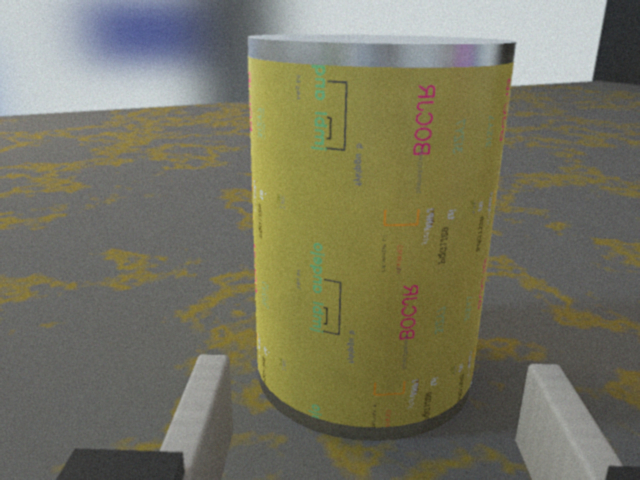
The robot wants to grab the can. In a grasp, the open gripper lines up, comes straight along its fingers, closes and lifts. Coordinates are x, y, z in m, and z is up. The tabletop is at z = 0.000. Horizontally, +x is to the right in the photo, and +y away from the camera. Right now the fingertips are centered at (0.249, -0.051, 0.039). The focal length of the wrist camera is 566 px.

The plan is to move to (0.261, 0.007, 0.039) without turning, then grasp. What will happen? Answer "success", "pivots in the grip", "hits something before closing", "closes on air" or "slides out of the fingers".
hits something before closing

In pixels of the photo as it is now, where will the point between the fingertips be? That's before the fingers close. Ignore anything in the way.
(397, 281)

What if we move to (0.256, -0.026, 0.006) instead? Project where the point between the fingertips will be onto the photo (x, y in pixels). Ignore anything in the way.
(387, 435)

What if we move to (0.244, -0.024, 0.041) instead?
(346, 324)

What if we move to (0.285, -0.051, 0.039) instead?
(544, 397)

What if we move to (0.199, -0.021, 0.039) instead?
(176, 323)

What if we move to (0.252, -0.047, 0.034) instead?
(387, 402)

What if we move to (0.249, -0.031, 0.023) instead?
(365, 399)

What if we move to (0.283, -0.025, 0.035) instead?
(496, 347)

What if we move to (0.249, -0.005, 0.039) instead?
(361, 298)
